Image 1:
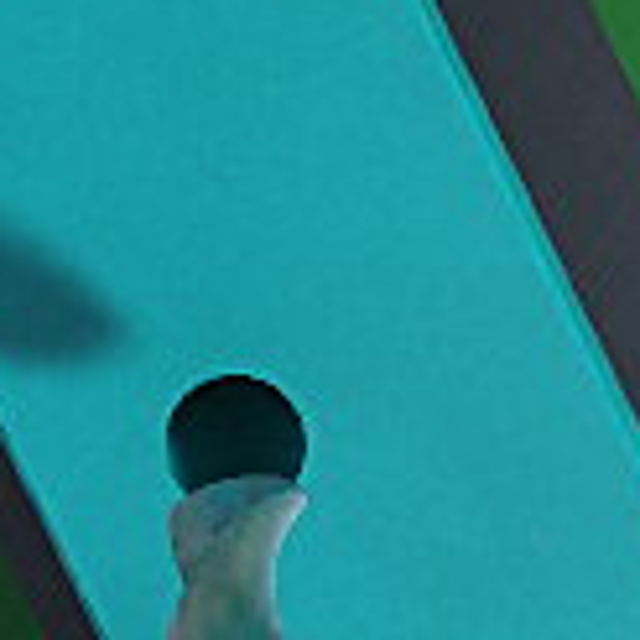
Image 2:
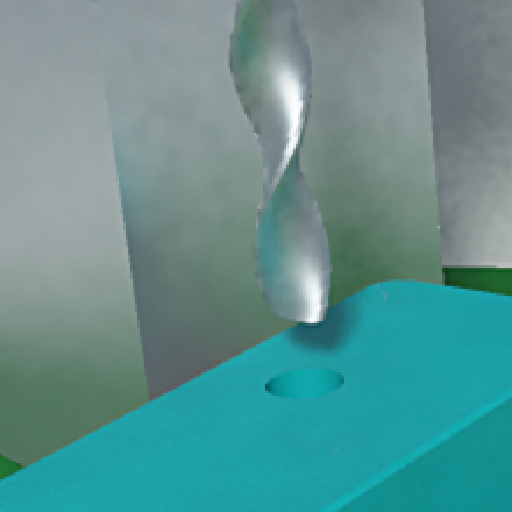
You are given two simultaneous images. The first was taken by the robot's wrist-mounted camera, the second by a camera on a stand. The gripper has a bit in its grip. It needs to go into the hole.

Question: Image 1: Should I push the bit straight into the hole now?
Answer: Yes. It's lined up and straight, so guide it straight in.
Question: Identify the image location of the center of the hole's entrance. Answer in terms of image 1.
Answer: (235, 444)
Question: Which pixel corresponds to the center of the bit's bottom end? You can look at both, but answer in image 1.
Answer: (237, 509)
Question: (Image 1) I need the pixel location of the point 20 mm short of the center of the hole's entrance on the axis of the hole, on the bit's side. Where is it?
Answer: (239, 568)
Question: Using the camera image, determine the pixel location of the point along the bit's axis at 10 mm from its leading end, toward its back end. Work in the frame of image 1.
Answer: (239, 575)
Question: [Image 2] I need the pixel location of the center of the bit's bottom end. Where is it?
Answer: (297, 312)
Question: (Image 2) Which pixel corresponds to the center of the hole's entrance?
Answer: (305, 383)
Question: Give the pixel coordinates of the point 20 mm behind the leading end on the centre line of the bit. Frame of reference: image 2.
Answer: (283, 179)
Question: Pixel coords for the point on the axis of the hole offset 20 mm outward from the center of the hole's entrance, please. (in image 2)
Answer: (291, 254)
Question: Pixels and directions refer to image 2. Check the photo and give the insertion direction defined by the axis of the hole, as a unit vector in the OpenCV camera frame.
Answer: [0.06, 0.89, 0.44]
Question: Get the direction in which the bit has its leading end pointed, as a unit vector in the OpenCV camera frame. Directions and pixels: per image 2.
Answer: [0.06, 0.90, 0.44]
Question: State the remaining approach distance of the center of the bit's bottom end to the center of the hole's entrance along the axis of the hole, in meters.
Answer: 0.011 m
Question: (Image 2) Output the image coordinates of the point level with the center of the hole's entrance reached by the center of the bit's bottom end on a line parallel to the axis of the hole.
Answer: (305, 383)
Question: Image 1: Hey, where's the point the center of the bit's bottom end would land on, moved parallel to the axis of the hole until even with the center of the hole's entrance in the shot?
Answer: (235, 444)
